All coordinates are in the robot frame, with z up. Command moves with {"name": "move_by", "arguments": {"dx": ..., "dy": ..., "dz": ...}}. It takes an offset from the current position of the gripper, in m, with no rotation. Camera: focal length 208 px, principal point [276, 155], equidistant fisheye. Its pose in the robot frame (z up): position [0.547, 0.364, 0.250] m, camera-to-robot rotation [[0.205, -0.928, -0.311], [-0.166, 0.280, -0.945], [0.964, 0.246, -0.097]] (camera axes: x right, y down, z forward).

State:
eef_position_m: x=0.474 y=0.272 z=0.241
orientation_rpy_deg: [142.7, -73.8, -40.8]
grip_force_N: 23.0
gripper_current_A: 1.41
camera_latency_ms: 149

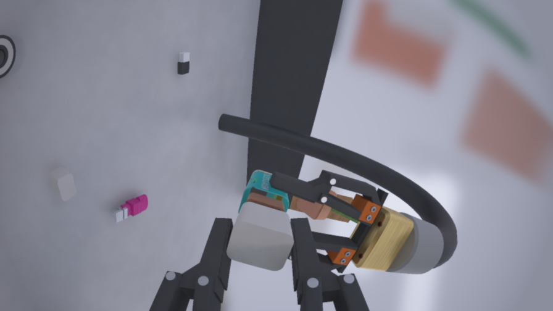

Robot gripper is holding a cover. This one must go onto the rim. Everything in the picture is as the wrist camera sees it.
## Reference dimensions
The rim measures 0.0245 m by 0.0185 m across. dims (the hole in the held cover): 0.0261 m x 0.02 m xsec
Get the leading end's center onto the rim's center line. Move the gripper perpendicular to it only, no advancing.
{"name": "move_by", "arguments": {"dx": 0.000, "dy": 0.000, "dz": 0.000}}
